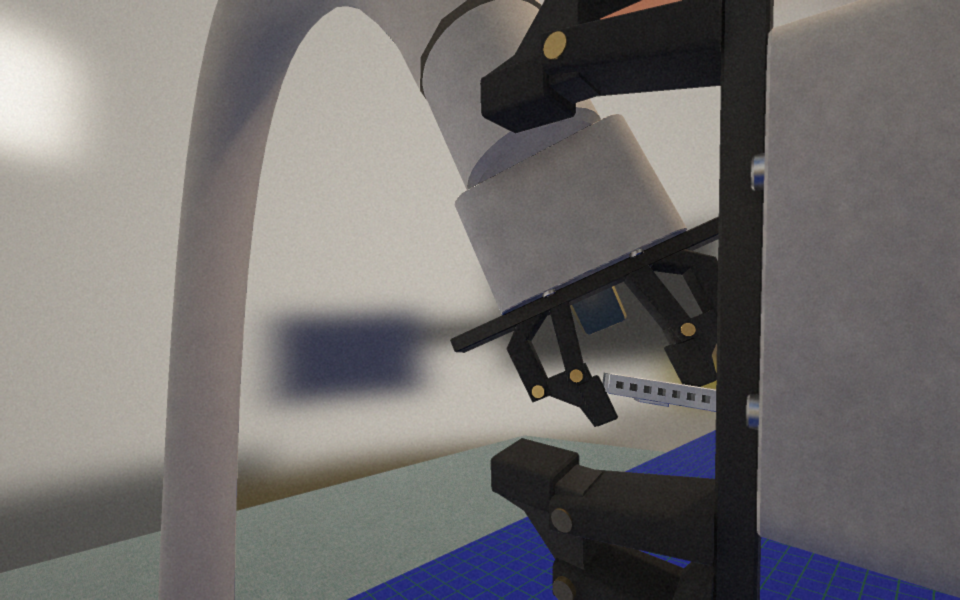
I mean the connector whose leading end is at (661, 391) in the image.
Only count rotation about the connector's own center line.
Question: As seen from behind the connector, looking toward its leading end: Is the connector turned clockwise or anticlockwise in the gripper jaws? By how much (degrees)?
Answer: Anticlockwise, 31.7 deg
